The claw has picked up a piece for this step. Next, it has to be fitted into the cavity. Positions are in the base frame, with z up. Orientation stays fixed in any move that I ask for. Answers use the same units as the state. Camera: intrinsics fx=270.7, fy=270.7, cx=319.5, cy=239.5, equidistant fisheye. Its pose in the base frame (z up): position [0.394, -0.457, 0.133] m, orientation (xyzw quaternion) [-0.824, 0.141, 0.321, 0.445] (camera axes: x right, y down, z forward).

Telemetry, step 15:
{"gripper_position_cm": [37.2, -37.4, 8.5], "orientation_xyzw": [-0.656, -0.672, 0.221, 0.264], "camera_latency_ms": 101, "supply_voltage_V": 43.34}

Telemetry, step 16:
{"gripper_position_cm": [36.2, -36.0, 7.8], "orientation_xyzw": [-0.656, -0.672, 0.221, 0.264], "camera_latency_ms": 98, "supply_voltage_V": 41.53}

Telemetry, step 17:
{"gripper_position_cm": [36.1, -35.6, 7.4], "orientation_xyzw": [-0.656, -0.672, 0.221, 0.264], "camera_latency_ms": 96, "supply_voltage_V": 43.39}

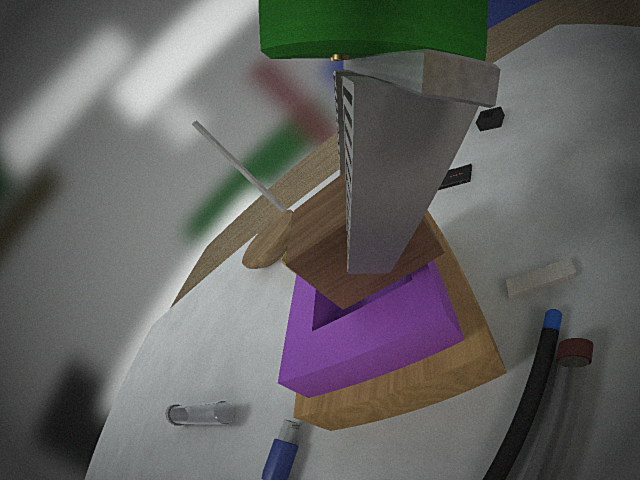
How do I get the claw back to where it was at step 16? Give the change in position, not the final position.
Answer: [0.1, -0.4, 0.4]

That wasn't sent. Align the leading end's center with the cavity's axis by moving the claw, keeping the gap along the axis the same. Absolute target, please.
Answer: [34.1, -35.5, 7.4]

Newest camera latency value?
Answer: 96 ms

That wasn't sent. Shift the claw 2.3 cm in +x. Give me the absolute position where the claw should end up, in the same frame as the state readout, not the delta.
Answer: [38.4, -35.6, 7.4]
